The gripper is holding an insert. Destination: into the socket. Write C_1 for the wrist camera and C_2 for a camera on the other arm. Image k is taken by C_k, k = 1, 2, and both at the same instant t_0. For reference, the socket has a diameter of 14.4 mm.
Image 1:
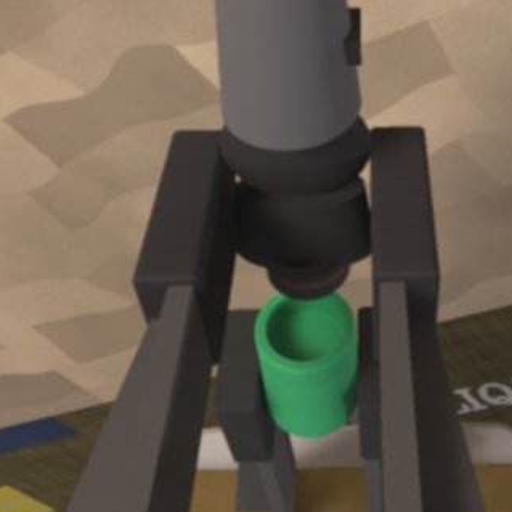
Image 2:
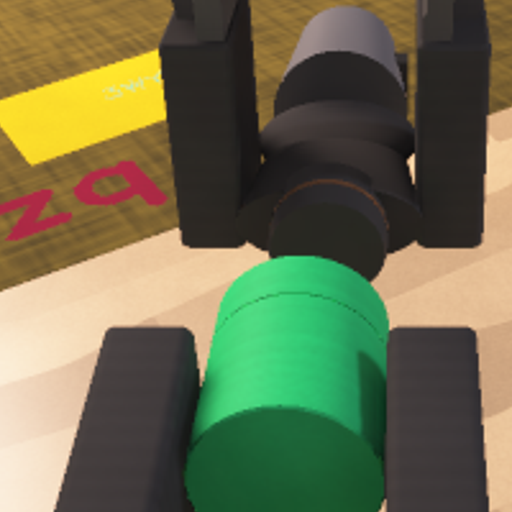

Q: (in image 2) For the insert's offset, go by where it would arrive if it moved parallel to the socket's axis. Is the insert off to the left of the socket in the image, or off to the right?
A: It's off to the right.
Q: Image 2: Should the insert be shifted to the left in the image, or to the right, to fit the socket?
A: It should be shifted to the left.
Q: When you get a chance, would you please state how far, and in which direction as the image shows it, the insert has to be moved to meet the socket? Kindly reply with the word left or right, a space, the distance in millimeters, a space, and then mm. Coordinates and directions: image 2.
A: left 2 mm
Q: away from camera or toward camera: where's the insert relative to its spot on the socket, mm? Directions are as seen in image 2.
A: away from camera, 1 mm
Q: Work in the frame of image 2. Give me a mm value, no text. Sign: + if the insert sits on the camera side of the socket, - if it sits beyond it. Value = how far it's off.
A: -1
